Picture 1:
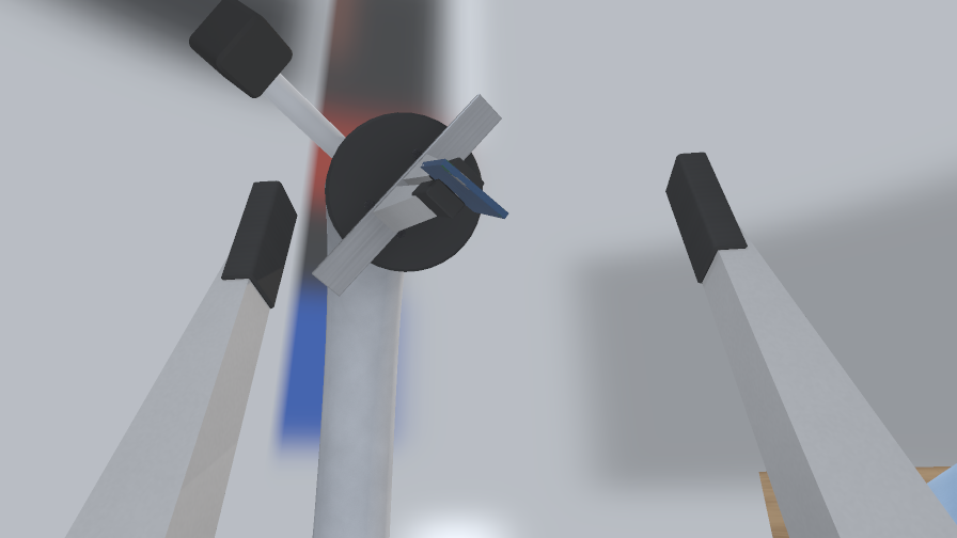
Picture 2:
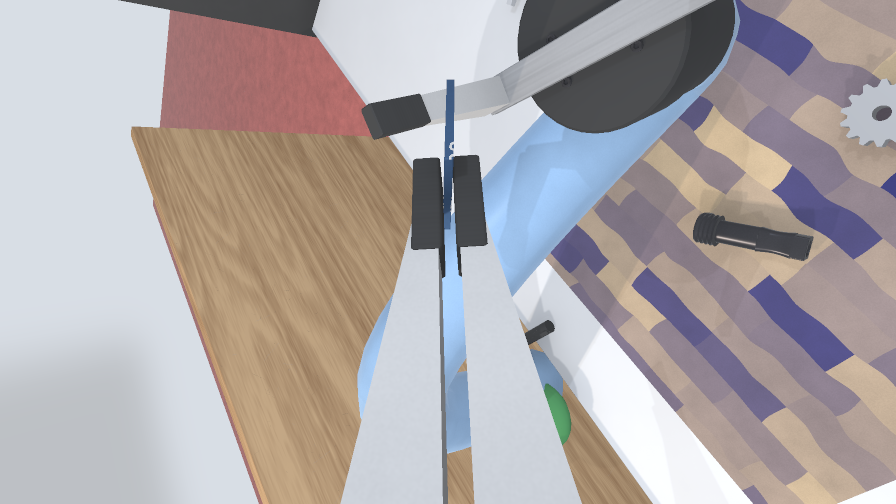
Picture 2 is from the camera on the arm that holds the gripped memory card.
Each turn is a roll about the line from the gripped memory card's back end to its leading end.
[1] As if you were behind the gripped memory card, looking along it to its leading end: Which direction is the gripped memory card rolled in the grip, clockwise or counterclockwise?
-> Clockwise
